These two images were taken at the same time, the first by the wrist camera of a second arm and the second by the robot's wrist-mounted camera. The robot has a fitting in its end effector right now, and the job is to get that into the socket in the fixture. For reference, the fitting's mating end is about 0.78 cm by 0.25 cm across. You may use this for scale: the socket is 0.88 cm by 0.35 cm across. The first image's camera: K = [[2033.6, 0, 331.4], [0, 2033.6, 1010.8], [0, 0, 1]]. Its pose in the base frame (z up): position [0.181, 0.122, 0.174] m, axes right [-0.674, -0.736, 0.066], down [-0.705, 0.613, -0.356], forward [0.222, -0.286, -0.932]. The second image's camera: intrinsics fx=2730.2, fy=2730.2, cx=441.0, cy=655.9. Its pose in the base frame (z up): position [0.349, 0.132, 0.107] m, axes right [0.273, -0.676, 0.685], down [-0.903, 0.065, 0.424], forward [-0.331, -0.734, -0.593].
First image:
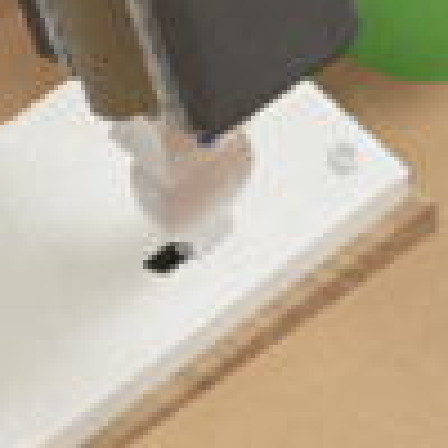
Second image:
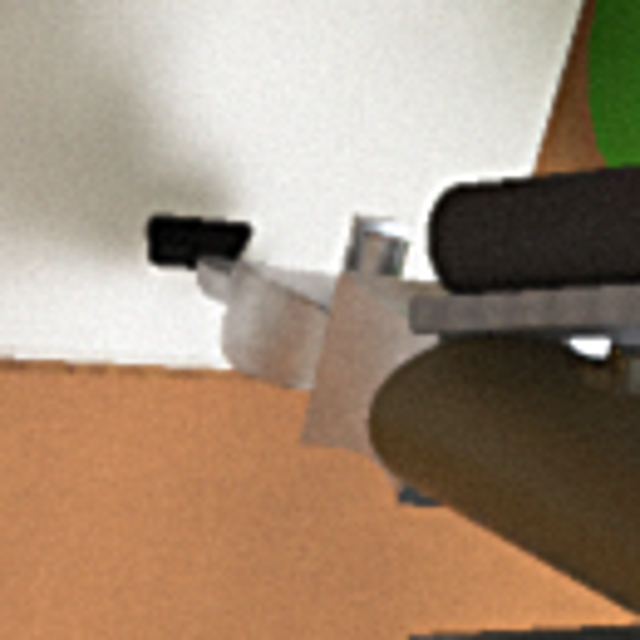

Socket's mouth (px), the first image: (177, 252)
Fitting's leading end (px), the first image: (210, 240)
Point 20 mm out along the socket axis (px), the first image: (166, 130)
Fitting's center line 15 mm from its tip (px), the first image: (187, 154)
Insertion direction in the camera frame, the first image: [-0.01, 0.31, 0.95]
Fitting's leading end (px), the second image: (240, 279)
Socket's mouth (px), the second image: (196, 244)
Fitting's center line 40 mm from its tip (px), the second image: (611, 478)
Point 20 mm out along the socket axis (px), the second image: (388, 354)
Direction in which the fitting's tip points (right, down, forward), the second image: [-0.56, -0.37, 0.74]
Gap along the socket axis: 0.9 mm
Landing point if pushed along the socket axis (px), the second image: (232, 274)
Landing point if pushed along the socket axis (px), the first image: (210, 245)
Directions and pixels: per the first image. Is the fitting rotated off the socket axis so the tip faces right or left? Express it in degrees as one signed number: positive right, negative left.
7
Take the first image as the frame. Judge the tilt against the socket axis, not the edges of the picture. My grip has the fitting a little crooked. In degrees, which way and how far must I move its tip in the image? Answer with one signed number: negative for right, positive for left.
7°
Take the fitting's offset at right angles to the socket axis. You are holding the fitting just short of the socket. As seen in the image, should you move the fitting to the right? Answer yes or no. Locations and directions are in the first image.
No
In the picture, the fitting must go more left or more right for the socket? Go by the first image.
More left
